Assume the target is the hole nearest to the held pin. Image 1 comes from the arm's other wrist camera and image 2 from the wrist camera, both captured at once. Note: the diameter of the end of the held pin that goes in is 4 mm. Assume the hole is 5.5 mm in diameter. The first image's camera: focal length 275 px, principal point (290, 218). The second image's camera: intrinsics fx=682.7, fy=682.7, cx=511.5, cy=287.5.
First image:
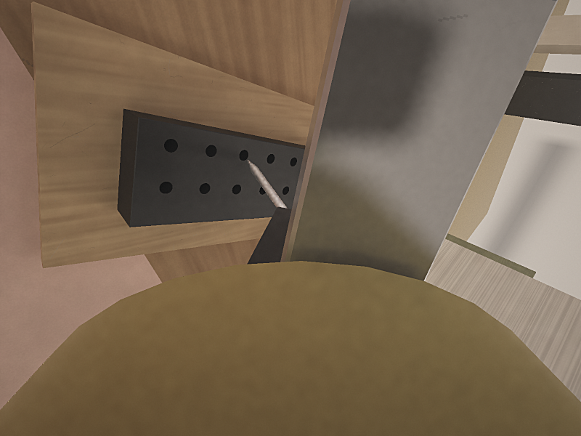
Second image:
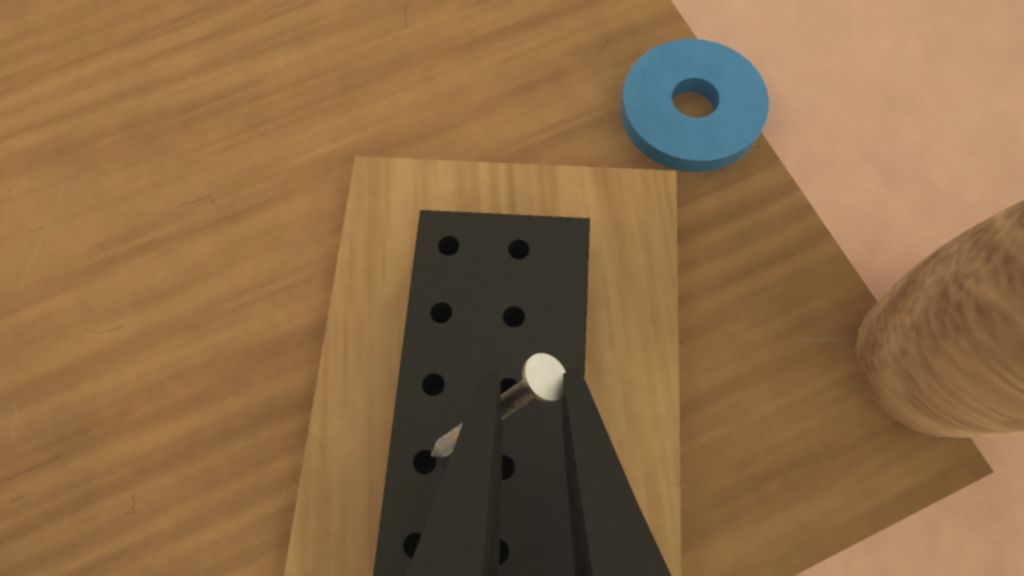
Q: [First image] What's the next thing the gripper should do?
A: Tilt the held pin's tail end 26° toward the top of the picture and 23° to the near side, pivoting on its tip. Shift the held pin 1.4 mm toward the top of the picture and 1.9 mm to the near side. Then push it straight in.
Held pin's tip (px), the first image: (247, 160)
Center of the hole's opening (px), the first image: (243, 155)
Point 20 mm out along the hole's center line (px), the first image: (268, 167)
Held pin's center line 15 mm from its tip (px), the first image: (264, 183)
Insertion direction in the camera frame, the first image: [-0.67, -0.41, 0.62]
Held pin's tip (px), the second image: (432, 455)
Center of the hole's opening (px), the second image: (424, 461)
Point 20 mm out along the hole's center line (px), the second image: (409, 451)
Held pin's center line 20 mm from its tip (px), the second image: (472, 427)
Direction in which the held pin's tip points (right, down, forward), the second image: [-0.50, 0.46, 0.73]
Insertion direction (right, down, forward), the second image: [0.03, 0.34, 0.94]
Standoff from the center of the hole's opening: 1.9 mm
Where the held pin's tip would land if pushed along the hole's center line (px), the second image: (433, 455)
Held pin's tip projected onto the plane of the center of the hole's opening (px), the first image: (245, 159)
